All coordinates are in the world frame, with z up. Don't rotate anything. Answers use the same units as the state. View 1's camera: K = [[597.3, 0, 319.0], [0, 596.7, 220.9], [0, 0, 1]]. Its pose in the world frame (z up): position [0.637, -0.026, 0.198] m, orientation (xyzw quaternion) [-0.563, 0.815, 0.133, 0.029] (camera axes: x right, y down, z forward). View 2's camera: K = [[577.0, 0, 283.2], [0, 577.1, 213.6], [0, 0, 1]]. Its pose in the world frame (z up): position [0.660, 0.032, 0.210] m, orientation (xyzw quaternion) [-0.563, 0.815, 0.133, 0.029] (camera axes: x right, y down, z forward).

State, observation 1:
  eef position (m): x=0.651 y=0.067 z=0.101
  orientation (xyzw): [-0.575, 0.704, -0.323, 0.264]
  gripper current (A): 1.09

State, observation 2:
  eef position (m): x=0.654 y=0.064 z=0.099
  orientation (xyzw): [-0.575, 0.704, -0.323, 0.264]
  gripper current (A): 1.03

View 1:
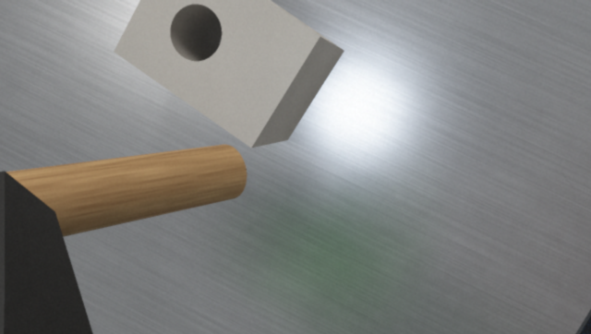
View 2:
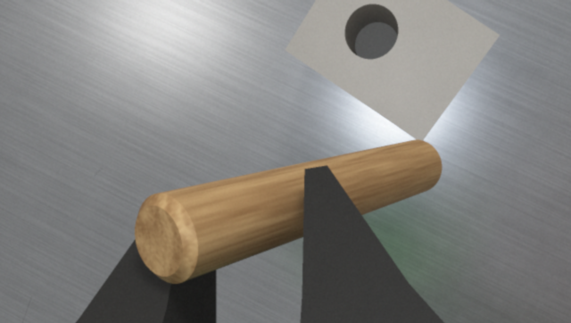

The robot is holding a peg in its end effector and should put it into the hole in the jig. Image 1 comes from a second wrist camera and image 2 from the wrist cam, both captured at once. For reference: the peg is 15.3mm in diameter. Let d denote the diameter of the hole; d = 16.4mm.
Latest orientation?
[-0.575, 0.704, -0.323, 0.264]
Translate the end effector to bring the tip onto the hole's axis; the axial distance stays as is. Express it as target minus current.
x=0.042 y=0.000 z=0.000
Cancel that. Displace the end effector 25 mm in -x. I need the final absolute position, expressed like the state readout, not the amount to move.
x=0.629 y=0.064 z=0.099
